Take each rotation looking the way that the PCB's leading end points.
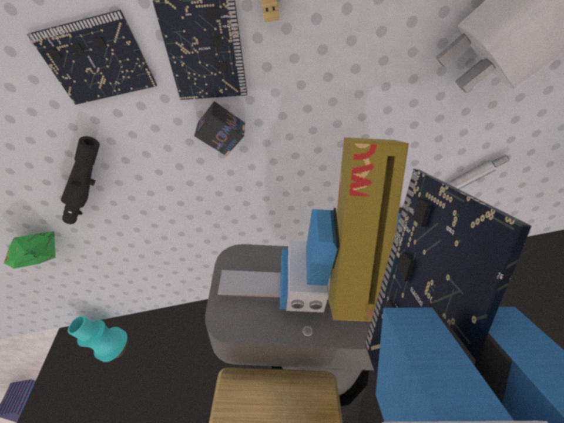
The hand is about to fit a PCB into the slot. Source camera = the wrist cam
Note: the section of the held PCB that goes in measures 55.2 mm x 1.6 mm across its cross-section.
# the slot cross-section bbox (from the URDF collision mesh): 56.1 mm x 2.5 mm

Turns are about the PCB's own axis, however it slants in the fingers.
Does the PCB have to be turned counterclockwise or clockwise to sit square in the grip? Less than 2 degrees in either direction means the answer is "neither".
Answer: Counterclockwise
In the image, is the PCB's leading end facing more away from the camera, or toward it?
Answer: Away
